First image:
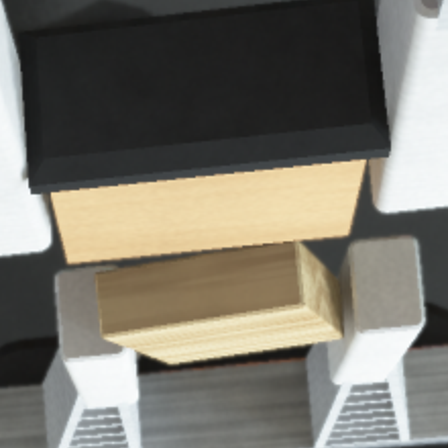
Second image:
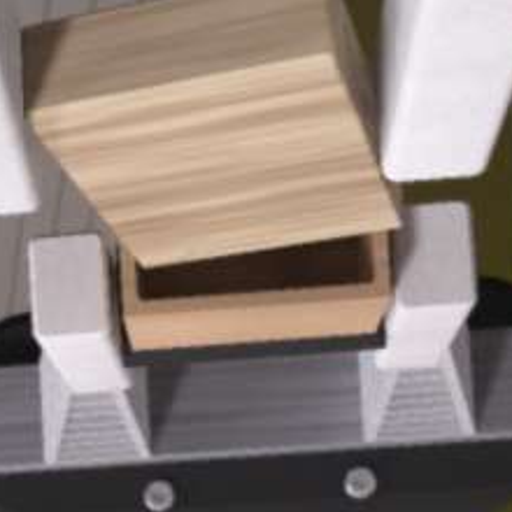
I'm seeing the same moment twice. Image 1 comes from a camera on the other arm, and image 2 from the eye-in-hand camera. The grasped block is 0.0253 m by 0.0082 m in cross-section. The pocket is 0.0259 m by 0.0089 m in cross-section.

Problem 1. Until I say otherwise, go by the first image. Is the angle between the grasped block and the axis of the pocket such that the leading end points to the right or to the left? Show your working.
Leading end at [196, 289]
30 mm back along its center line: [247, 319]
If it were straight, that would be at [198, 362]
The difference has a component of 49.7 px to the right
At about 7.23 px/mm, that's 49.7 / 7.23 = 6.9 mm
Its back end leans asin(6.9 / 30) = 13° that way, so its leading end points to the left
Answer: left

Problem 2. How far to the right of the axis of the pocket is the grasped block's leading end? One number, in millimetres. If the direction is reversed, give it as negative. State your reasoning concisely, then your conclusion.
Leading end at [196, 289], pocket at [202, 195]
Gap along the axis ≈ 24.2 mm
Pushed straight in, it lands at [194, 210]
Its miss has a component of 7.9 px to the left
Scale that way ≈ 9.58 px/mm
Offset = 7.9 / 9.58 = 0.8 mm
Answer: -0.8

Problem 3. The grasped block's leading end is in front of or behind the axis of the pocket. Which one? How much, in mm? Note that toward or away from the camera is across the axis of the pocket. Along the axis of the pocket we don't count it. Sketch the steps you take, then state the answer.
The first image: leading end at [196, 289], pocket at [202, 195]
The second image: leading end at [268, 209], pocket at [252, 252]
Let g be the gap along the axis, d the offset away from the first image's camera, and s the offset to the right in the first image
s ≈ -0.8 mm
In the first image it looks 11.0 mm out along the axis: 0.39 g - 0.92 d - 0.01 s = 11.0
In the second image it looks 4.2 mm out along the axis: 0.23 g + 0.95 d - 0.19 s = 4.2
Solving: g = 24.3 mm, d = -1.6 mm
Answer: 1.6 mm in front

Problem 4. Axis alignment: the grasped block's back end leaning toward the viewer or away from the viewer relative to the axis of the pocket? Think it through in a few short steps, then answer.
Leading end at [196, 289]
30 mm back along its center line: [247, 319]
If it were straight, that would be at [198, 362]
The difference has a component of 38.0 px away from the viewer
At about 6.93 px/mm, that's 38.0 / 6.93 = 5.5 mm
Its back end leans asin(5.5 / 30) = 11° that way, so its leading end points toward the viewer
Answer: away

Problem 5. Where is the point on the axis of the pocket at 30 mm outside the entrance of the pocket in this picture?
[203, 291]

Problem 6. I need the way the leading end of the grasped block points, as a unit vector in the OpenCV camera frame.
[-0.33, 0.01, -0.94]

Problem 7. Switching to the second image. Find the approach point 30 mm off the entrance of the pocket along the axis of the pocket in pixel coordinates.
[258, 176]

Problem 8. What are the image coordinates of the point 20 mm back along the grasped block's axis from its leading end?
[215, 117]

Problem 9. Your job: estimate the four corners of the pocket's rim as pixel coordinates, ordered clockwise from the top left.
[132, 222], [370, 203], [375, 283], [137, 301]

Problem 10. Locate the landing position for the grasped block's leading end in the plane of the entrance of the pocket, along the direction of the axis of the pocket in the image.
[262, 266]

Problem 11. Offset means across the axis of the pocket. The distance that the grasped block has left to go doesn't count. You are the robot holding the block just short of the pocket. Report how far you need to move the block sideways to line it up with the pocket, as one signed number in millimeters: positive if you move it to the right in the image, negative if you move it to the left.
-1.0 mm

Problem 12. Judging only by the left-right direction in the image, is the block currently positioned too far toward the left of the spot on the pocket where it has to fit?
No
